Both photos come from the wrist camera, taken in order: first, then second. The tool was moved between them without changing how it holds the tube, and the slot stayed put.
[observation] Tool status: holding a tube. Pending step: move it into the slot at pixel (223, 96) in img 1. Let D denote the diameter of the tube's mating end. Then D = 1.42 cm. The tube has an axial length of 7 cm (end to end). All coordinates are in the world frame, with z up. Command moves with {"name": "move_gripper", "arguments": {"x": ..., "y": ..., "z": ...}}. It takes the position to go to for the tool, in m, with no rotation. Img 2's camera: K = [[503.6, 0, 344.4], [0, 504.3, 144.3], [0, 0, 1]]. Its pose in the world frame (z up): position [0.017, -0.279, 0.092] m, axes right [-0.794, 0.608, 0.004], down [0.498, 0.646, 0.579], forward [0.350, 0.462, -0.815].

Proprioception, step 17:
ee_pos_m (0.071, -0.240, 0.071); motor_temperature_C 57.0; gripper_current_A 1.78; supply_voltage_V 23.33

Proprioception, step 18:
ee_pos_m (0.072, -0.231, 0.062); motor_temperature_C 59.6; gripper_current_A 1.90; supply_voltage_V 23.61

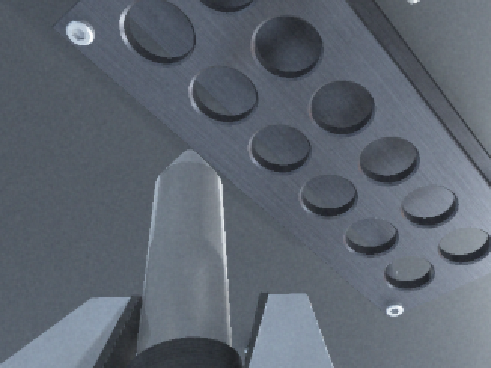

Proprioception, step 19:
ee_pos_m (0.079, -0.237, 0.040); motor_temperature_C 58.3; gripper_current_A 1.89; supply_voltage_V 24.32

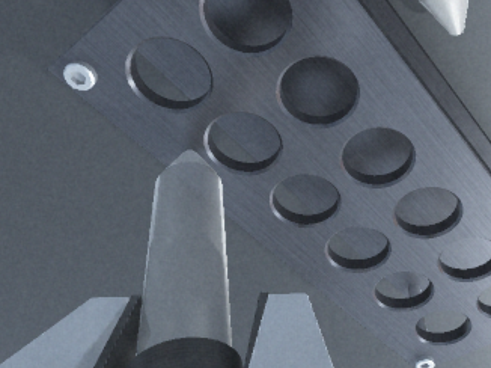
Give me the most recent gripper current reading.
1.89 A
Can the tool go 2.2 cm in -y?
{"name": "move_gripper", "arguments": {"x": 0.079, "y": -0.259, "z": 0.040}}
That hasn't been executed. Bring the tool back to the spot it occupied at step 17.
{"name": "move_gripper", "arguments": {"x": 0.071, "y": -0.240, "z": 0.071}}
